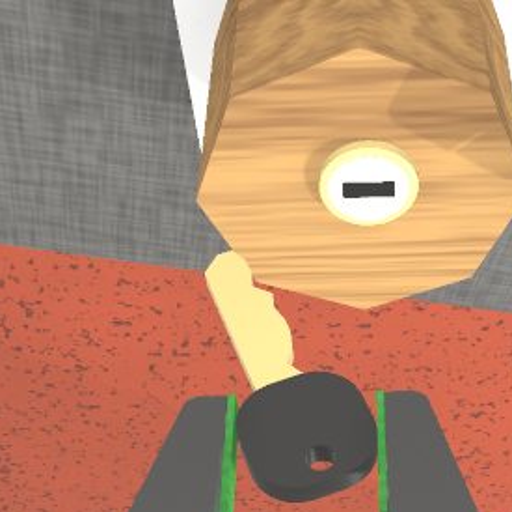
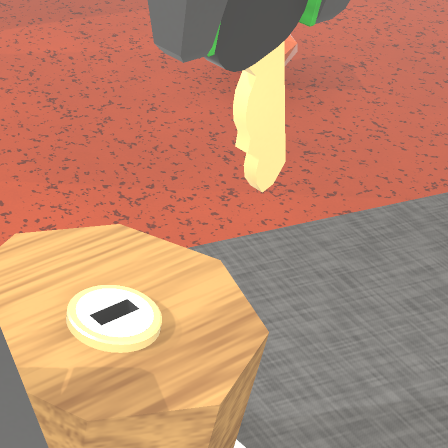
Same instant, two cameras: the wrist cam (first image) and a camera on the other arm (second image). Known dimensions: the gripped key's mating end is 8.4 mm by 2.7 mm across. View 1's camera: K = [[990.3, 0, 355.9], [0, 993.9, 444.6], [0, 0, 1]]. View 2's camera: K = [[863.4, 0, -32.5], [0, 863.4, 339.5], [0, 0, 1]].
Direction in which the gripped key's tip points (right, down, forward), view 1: [-0.37, -0.75, 0.54]
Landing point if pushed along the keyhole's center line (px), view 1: (234, 157)
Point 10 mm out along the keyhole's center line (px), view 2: (121, 268)
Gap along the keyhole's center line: 23.8 mm
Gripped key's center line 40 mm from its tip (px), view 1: (315, 452)
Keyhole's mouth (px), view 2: (114, 312)
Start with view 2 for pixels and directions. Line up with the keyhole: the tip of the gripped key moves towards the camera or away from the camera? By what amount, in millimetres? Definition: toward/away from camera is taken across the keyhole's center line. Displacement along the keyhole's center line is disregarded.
Towards, 12.3 mm
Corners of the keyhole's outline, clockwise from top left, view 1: (342, 182), (394, 181), (394, 196), (343, 198)
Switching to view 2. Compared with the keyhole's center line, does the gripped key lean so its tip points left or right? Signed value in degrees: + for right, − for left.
12.8
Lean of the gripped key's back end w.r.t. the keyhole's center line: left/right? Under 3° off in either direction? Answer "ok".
Left
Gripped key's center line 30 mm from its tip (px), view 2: (255, 39)
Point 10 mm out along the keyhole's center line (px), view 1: (369, 229)
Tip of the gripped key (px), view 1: (225, 259)
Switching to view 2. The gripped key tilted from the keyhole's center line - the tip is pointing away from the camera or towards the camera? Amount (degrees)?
Away, 17.2°
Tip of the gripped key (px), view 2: (261, 184)
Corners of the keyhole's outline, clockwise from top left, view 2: (89, 315), (127, 299), (139, 308), (101, 325)
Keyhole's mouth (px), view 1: (368, 189)
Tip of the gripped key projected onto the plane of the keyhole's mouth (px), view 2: (233, 294)
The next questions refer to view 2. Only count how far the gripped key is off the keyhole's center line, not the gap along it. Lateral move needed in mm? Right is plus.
-20.6 mm
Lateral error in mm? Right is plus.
20.6 mm
